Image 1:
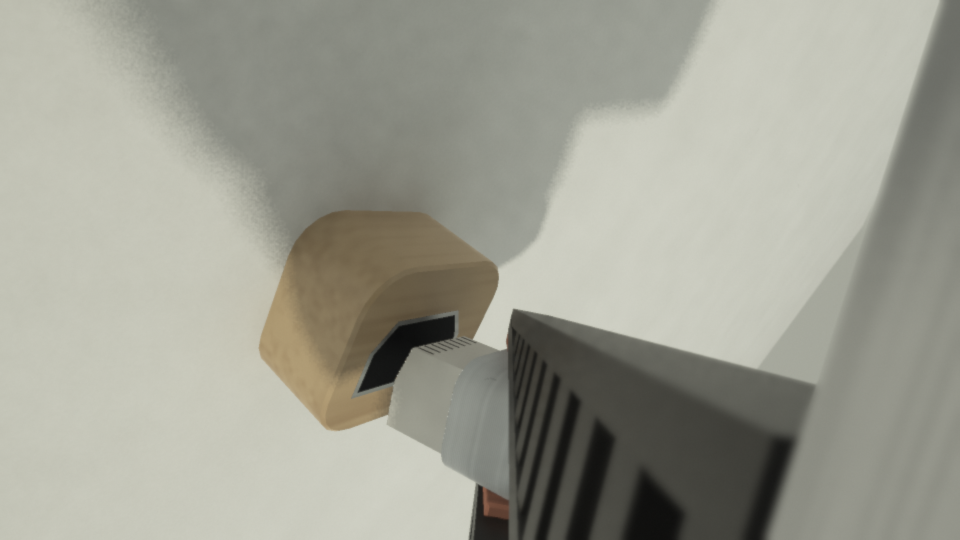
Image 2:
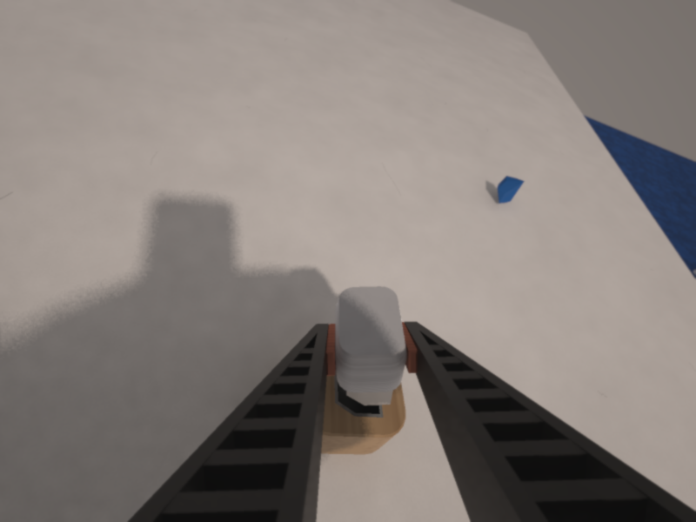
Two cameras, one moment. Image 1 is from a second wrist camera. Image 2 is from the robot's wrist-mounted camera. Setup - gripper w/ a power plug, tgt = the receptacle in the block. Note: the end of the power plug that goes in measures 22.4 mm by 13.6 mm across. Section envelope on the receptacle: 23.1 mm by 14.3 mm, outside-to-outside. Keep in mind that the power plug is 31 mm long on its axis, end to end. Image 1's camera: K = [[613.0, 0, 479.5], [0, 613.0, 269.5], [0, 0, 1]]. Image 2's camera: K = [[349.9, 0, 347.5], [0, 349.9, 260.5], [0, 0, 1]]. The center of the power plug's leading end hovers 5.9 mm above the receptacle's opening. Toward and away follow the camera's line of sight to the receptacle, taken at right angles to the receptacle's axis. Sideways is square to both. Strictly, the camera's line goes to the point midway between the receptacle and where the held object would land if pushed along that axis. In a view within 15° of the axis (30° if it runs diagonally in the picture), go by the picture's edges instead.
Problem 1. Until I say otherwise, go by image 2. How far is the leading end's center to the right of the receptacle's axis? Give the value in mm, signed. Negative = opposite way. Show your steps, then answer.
Leading end at [366, 372], receptacle at [357, 379]
Gap along the axis ≈ 5.9 mm
Pushed straight in, it lands at [361, 379]
Its miss has a component of 3.6 px right
Scale that way ≈ 2.94 px/mm
Offset = 3.6 / 2.94 = 1.2 mm
Answer: 1.2
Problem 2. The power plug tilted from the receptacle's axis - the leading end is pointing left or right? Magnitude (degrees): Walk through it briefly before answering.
Leading end at [366, 372]
30 mm back along its center line: [369, 320]
If it were straight, that would be at [400, 325]
The difference has a component of 27.5 px left
At about 3.67 px/mm, that's 27.5 / 3.67 = 7.5 mm
Its back end leans asin(7.5 / 30) = 14° that way, so its leading end points right
Answer: Right, 14 degrees
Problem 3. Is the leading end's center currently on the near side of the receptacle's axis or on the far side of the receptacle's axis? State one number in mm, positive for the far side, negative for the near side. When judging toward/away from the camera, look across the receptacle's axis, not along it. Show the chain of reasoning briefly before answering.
Image 2: leading end at [366, 372], receptacle at [357, 379]
Image 1: leading end at [432, 375], receptacle at [414, 350]
Let g be the gap along the axis, d the offset away from image 2's camera, and s the offset to the right in image 2
s ≈ 1.2 mm
In image 2 it looks 3.7 mm out along the axis: 0.5 g + 0.86 d - 0.01 s = 3.7
In image 1 it looks 5.6 mm out along the axis: 0.88 g + 0.46 d - 0.03 s = 5.6
Solving: g = 6.0 mm, d = 0.9 mm
Answer: 0.9
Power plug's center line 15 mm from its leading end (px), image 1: [498, 405]
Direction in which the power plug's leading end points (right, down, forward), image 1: [-0.82, -0.26, 0.52]
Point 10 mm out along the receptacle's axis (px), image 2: [366, 366]
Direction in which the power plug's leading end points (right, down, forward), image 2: [0.01, 0.70, 0.71]
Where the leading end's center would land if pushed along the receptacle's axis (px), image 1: [411, 356]
